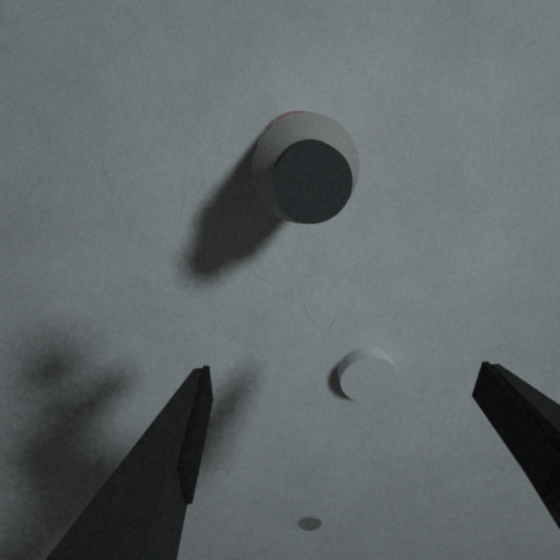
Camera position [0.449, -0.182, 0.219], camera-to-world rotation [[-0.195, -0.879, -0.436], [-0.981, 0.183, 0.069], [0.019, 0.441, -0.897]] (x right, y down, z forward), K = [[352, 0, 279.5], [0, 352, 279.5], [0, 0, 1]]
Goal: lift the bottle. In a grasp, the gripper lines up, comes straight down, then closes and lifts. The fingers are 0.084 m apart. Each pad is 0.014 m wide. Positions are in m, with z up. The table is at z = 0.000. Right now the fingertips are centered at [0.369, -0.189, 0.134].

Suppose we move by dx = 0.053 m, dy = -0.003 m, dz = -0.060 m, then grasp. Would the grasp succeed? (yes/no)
yes

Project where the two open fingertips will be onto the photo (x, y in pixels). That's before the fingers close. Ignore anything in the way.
[204, 177] and [412, 175]
